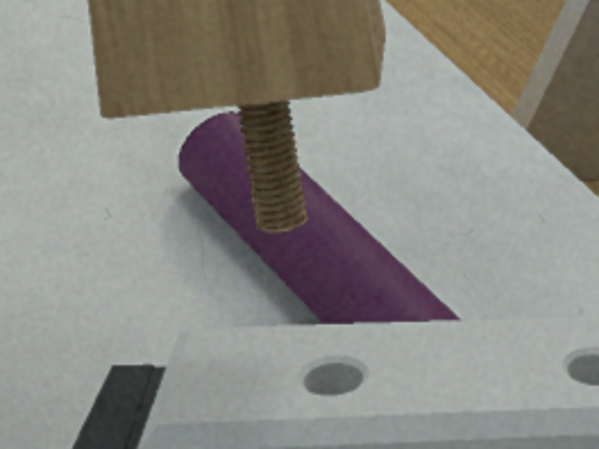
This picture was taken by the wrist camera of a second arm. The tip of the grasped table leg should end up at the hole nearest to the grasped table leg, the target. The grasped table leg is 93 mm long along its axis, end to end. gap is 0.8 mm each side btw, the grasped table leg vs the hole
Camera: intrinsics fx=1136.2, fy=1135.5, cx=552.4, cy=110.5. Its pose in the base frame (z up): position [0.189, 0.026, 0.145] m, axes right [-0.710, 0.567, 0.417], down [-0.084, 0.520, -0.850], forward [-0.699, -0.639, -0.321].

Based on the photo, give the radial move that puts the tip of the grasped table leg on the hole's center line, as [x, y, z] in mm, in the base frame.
[-5.1, 0.5, 1.8]
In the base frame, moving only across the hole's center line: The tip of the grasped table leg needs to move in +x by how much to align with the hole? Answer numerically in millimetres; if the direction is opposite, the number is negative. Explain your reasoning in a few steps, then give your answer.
Move right ≈ 5.2 mm, along [-0.84, 0.39, 0.38]
Move away from the camera ≈ 1.7 mm, along [-0.45, -0.89, -0.08]
x: 5.2 × -0.84 + 1.7 × -0.45 = -5.1 mm
Answer: -5.1
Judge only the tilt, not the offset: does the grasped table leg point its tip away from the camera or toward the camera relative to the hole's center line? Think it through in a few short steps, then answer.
If it were straight, the grasped table leg would be seen about 64° from end-on
It's seen about 68° from end-on
Its back end leans 68 - 64 = 4° away from the camera, so its tip points toward the camera
Answer: Toward
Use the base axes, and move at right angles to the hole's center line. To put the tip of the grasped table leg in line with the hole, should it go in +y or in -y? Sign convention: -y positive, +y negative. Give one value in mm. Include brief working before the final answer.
Move right ≈ 5.2 mm, along [-0.84, 0.39, 0.38]
Move away from the camera ≈ 1.7 mm, along [-0.45, -0.89, -0.08]
y: 5.2 × 0.39 + 1.7 × -0.89 = 0.5 mm
Answer: -0.5
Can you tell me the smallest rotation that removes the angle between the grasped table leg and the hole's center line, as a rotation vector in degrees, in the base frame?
[-6, -3, 1]
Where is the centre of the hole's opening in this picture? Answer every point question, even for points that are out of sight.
[333, 375]
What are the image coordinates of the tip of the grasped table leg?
[282, 222]
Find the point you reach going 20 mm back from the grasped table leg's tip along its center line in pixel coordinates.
[255, 58]
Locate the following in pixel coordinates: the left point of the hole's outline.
[303, 377]
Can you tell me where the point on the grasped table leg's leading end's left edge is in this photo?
[257, 226]
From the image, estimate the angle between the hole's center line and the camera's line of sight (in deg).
56°
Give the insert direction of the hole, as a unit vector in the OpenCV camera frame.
[-0.03, 0.93, 0.36]
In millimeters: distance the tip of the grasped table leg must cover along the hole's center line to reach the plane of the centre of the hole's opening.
22.7 mm
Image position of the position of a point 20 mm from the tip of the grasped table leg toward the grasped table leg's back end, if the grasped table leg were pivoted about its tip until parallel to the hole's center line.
[273, 60]
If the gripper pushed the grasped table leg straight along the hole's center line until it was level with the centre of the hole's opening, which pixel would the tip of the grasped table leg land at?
[291, 386]
